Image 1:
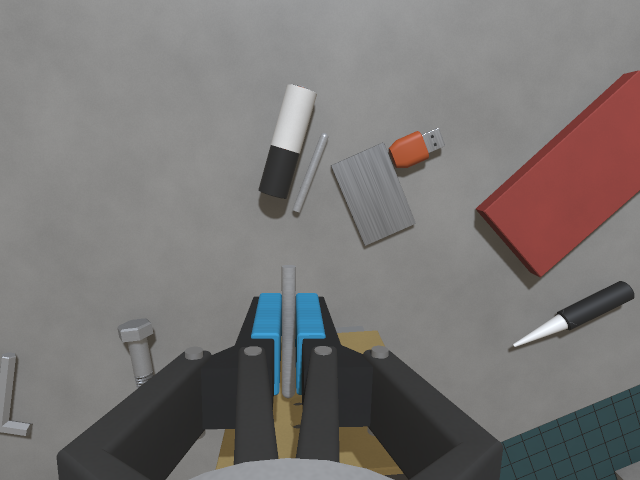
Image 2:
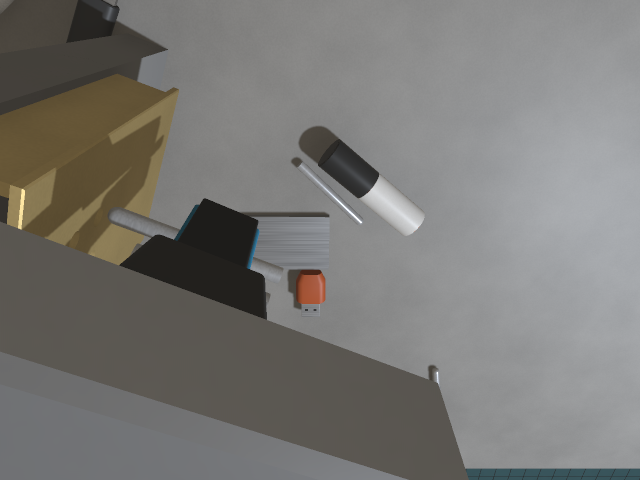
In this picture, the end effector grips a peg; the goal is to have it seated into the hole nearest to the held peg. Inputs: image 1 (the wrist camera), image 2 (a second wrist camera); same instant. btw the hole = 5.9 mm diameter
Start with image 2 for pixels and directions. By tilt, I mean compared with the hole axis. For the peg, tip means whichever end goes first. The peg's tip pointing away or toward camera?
toward
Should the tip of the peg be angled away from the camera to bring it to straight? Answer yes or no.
yes
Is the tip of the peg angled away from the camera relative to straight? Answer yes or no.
no
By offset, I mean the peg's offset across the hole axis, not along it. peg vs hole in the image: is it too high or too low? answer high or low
high
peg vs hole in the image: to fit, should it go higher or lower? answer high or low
low
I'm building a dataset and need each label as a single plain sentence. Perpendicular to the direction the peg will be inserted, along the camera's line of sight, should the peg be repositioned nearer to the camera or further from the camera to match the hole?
It should be repositioned further from the camera.
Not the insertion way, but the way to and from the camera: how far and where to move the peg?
3.3 mm farther from the camera
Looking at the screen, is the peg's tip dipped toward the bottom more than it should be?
No
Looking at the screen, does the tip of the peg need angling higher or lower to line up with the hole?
Lower
